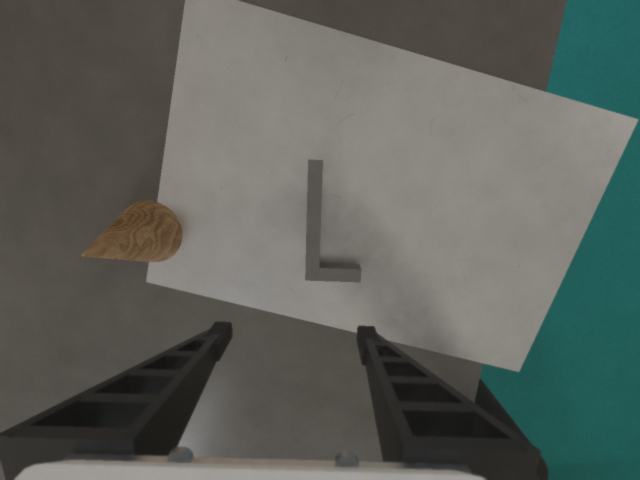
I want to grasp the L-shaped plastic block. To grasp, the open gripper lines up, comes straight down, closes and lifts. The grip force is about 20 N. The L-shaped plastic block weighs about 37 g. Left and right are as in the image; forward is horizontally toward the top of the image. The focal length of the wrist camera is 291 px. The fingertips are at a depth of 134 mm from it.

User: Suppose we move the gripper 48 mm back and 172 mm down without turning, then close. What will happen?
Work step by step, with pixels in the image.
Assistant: Open fingertips: (283, 286) and (336, 288)
Their height above the table: 7 mm
Way in: clear.
Between the pads: nothing. They close 9 mm to the side of it.
Answer: The fingers miss it, and close on air.

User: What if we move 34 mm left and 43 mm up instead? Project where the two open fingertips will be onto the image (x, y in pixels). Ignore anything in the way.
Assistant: (82, 401) and (263, 406)

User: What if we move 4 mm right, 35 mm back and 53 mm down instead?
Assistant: (265, 336) and (351, 338)

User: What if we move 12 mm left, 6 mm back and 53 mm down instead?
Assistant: (238, 294) and (327, 296)

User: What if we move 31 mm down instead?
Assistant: (249, 300) and (350, 303)

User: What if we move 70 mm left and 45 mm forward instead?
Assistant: (61, 232) and (195, 236)
